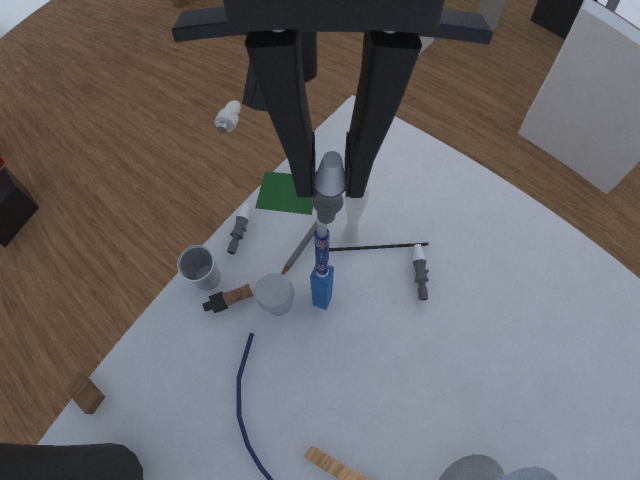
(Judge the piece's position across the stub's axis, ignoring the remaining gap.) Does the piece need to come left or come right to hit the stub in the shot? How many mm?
Left, 3.0 mm
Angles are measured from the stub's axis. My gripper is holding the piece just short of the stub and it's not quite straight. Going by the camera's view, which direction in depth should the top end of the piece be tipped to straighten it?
Away from the camera
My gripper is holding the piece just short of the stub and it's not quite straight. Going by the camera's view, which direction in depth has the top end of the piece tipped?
Toward the camera
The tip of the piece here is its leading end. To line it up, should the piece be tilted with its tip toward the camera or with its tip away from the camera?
Tilt it 9° with its tip toward the camera.
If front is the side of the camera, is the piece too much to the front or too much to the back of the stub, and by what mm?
Too much to the front, 8.7 mm.
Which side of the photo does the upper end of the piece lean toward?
The right.
